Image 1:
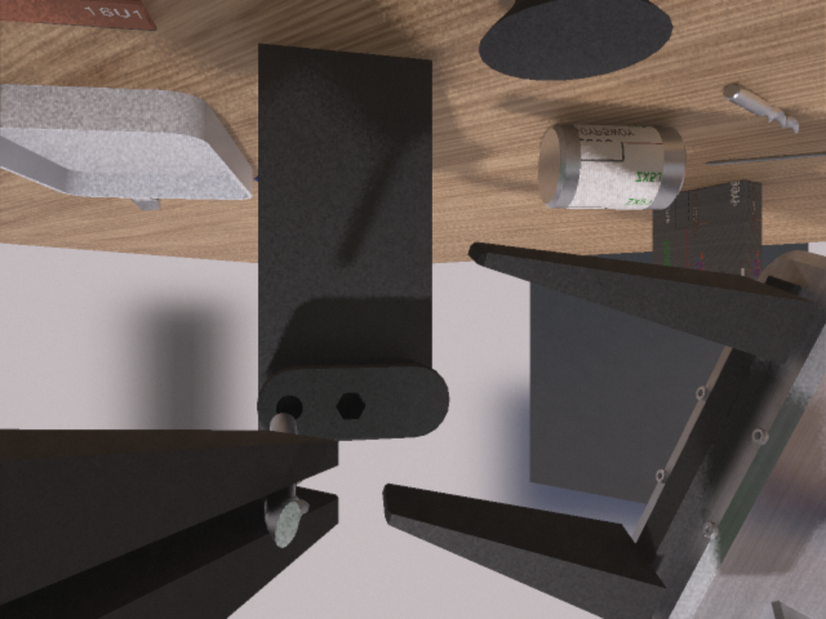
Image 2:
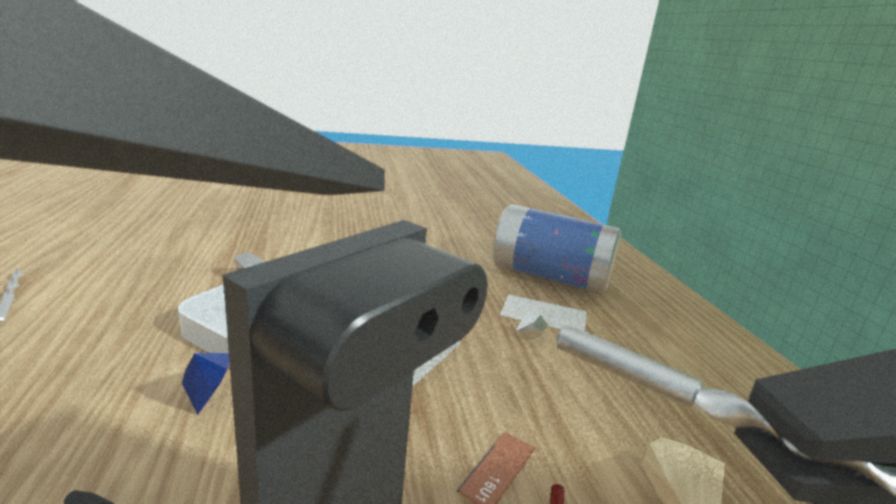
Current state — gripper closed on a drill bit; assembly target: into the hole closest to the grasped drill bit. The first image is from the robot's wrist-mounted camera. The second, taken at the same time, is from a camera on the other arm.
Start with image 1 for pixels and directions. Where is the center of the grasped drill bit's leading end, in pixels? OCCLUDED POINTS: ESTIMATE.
(283, 425)

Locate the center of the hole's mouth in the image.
(289, 408)

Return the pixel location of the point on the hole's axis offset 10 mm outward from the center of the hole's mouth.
(290, 414)

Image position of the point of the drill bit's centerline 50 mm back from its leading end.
(285, 484)

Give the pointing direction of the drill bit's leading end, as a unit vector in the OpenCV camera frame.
[-0.22, 0.00, 0.97]

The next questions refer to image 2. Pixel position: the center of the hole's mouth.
(470, 300)

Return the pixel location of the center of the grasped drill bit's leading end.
(560, 335)

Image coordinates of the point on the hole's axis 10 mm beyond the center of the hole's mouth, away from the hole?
(502, 314)

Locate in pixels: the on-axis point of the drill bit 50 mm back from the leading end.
(807, 443)

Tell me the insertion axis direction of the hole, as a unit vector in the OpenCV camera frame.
[-0.79, -0.31, 0.53]

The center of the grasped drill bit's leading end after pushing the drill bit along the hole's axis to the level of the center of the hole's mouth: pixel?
(474, 298)

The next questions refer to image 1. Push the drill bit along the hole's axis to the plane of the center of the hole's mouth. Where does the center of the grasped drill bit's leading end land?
(282, 408)

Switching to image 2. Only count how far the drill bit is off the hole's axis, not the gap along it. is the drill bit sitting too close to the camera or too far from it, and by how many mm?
too far from the camera, 1.7 mm

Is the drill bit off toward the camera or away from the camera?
away from the camera

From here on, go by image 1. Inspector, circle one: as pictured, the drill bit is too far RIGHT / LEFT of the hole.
Left

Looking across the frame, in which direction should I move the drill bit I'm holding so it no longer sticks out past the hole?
To the right.
